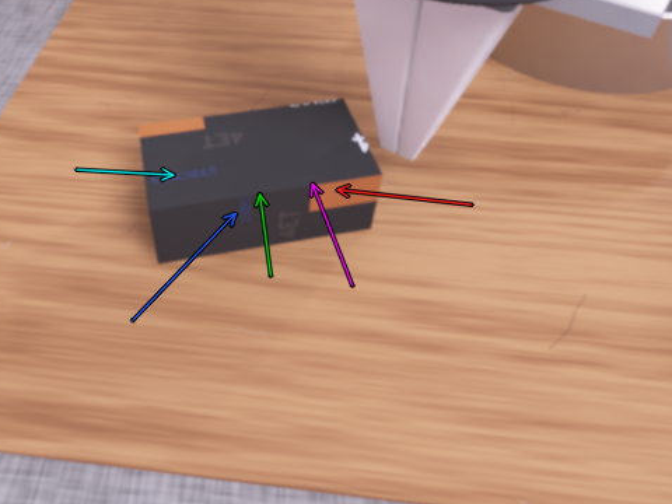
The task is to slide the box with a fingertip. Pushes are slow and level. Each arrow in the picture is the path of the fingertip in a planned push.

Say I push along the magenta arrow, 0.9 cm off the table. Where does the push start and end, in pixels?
From (352, 285) to (312, 184)

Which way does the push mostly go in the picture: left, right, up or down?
up

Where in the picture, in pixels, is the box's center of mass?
(254, 177)

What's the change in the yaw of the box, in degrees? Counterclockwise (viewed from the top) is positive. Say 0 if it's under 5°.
33
